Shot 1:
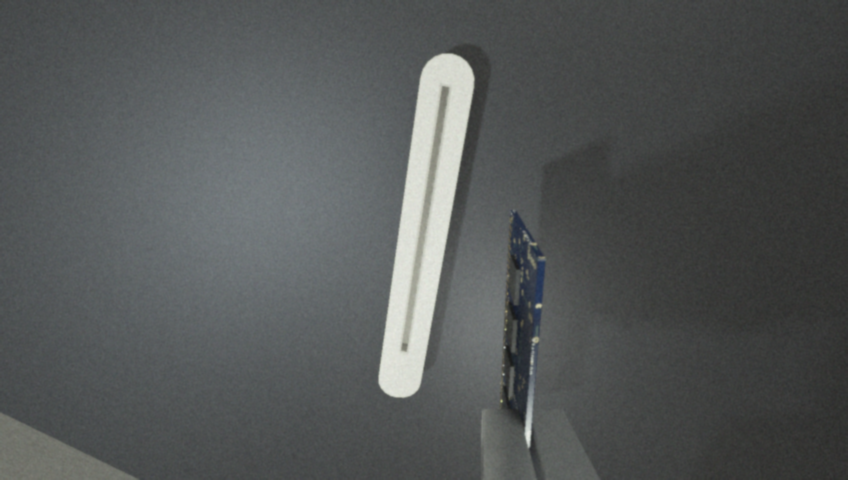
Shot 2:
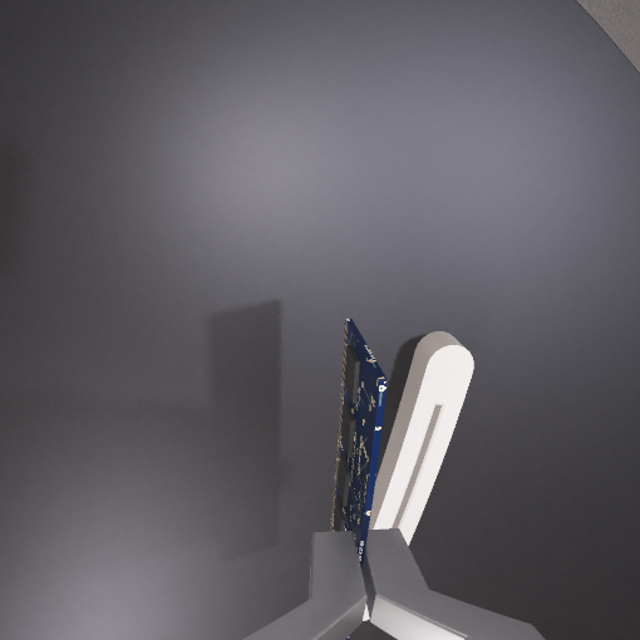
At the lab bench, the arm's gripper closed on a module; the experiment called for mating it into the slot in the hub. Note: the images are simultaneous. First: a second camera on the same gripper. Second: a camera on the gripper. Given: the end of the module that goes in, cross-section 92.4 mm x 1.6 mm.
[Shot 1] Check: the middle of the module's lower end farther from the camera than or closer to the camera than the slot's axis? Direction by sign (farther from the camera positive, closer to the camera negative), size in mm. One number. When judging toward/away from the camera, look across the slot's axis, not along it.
36.3
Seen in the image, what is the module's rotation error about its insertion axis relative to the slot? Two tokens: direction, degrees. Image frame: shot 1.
anticlockwise 9.4
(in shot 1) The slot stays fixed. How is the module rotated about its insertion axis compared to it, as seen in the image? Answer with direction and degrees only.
counterclockwise 9.4 degrees
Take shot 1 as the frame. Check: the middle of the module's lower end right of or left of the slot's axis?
Right
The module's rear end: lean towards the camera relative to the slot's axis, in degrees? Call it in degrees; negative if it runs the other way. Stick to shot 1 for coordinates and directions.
0.1
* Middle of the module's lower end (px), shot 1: x=504, y=350
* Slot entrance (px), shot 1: x=422, y=233
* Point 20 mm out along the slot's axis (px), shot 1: x=420, y=256
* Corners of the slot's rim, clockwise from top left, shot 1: x=441, y=91, x=448, y=92, x=407, y=349, x=401, y=348
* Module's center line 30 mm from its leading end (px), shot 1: x=522, y=420
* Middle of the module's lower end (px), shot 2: x=337, y=476
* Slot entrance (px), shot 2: x=397, y=522
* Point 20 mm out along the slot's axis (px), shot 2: x=411, y=561
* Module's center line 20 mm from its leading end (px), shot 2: x=348, y=522
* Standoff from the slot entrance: 17.1 mm
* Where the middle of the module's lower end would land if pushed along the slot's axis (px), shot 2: x=330, y=445
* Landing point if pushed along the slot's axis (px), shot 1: x=497, y=322
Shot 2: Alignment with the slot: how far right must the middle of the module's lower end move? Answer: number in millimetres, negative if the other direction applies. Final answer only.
13.8
